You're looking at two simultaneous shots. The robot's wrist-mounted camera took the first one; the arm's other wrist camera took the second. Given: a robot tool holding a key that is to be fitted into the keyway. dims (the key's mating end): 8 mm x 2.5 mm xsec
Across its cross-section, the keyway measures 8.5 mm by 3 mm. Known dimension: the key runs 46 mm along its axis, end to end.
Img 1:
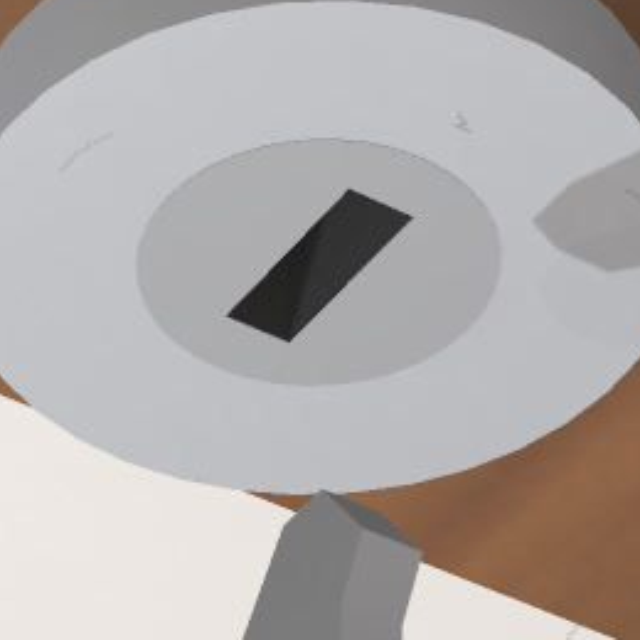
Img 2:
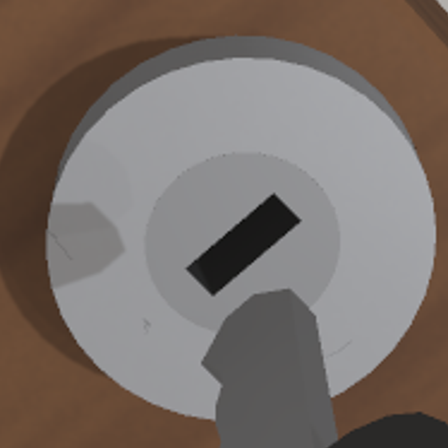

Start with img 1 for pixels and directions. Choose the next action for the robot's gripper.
It's lined up and straight, so slide it straight in.
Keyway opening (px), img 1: (318, 266)
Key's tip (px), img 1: (331, 518)
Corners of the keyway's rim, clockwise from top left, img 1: (349, 187), (414, 216), (289, 342), (225, 315)
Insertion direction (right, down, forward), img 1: [0.00, -0.60, 0.80]
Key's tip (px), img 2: (252, 319)
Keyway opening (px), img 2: (243, 244)
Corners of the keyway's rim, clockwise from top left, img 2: (185, 268), (274, 192), (301, 220), (212, 296)
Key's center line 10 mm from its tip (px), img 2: (260, 402)
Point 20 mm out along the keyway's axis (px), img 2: (256, 391)
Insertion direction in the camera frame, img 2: [-0.09, -0.22, 0.97]
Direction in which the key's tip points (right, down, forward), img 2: [-0.09, -0.22, 0.97]
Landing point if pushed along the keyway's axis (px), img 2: (244, 242)
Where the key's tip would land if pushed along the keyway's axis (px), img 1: (316, 269)
